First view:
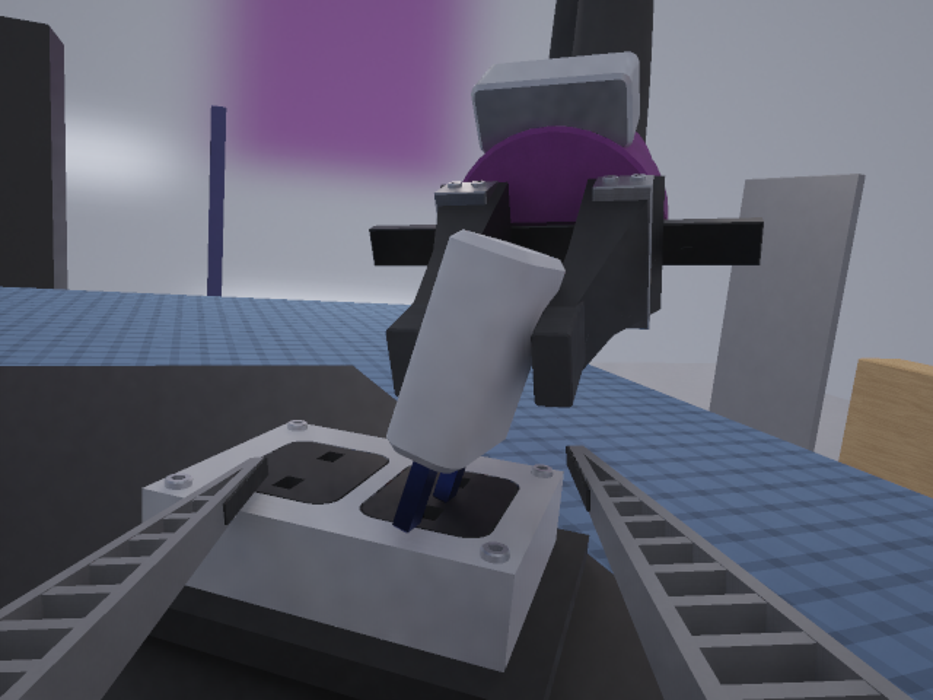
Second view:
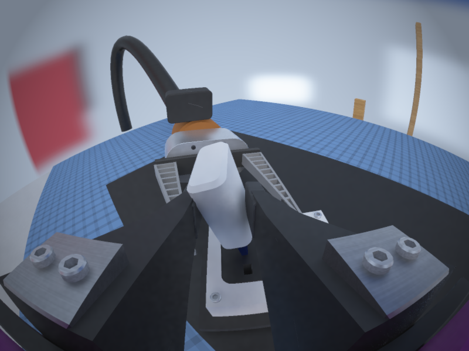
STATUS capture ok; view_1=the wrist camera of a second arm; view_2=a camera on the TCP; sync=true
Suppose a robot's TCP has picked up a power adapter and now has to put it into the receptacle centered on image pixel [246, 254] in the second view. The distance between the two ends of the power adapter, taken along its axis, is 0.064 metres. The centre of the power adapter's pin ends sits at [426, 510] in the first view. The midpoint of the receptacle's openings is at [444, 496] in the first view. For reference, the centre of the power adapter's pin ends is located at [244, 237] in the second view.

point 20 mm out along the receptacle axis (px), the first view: [451, 419]
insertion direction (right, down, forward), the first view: [-0.09, 0.98, 0.17]
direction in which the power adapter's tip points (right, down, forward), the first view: [-0.31, 0.93, 0.19]
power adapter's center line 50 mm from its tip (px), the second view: [218, 182]
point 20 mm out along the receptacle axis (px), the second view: [244, 235]
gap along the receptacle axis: 1.3 mm
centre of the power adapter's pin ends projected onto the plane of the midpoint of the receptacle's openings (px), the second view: [244, 238]
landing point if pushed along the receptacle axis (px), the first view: [425, 515]
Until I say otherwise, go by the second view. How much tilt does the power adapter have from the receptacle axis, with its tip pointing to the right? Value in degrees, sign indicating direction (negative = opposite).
12.8
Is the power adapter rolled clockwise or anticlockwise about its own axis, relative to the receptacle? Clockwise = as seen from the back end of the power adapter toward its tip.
clockwise
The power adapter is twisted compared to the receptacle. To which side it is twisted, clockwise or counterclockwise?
Clockwise
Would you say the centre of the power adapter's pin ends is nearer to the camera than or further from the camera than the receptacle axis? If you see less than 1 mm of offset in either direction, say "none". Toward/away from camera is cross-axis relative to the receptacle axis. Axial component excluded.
further
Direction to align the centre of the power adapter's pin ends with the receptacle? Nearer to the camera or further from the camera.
nearer
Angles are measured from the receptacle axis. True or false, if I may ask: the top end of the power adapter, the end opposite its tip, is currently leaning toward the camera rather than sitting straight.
True
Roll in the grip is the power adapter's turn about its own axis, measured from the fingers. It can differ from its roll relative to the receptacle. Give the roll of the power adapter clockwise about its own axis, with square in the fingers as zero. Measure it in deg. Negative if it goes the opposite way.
3.2
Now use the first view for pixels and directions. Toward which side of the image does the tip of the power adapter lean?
Left
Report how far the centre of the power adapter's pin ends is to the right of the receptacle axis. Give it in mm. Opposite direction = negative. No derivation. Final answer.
-4.2
